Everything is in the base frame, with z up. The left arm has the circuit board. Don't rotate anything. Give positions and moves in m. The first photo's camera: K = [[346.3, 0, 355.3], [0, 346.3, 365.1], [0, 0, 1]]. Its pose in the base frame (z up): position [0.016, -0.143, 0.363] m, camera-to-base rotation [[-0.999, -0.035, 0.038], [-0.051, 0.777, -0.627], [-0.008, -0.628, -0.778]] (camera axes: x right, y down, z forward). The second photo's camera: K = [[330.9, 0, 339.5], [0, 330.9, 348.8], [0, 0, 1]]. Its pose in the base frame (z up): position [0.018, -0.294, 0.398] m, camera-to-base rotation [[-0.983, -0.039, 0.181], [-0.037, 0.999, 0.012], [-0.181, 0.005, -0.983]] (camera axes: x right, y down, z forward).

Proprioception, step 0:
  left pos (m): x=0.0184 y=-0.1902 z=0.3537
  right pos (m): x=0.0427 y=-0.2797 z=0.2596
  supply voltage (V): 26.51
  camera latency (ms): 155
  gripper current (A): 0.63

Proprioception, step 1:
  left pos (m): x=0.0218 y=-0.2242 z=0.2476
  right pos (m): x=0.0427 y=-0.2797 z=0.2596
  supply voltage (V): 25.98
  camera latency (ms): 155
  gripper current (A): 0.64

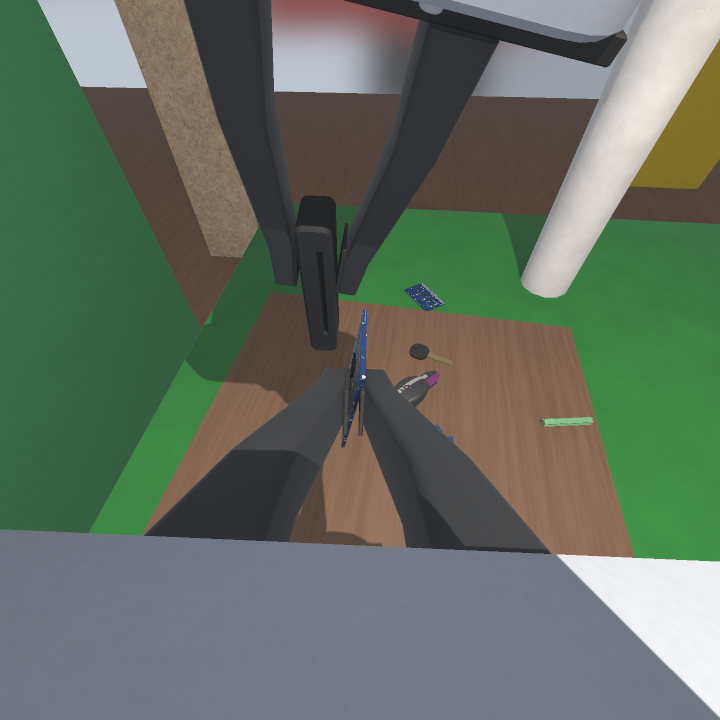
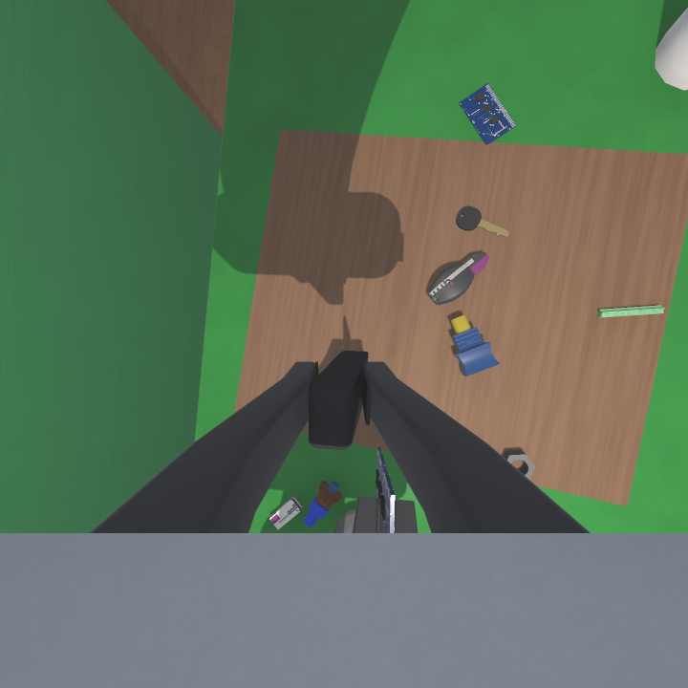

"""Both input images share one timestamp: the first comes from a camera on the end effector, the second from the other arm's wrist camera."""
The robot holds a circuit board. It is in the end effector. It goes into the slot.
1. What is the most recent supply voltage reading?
25.98 V
